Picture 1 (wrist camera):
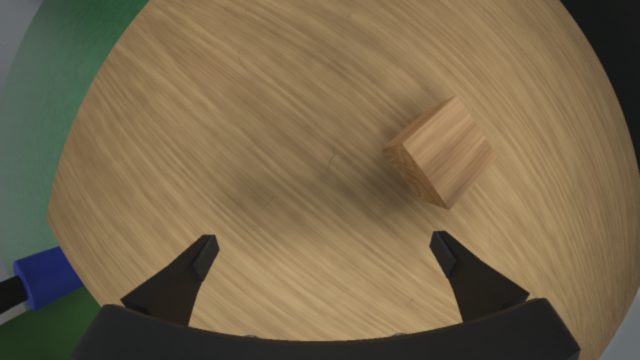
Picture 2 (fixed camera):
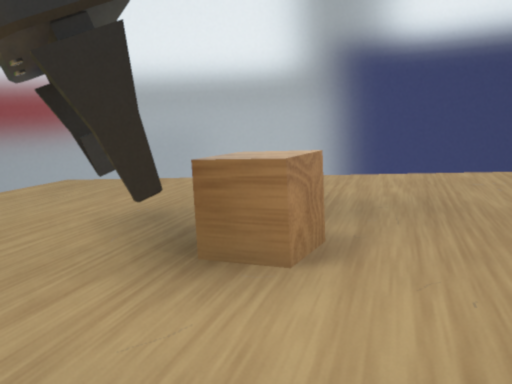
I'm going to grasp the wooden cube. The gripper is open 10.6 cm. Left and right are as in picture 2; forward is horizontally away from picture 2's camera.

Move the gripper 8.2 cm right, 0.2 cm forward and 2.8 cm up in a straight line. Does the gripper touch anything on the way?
Yes.
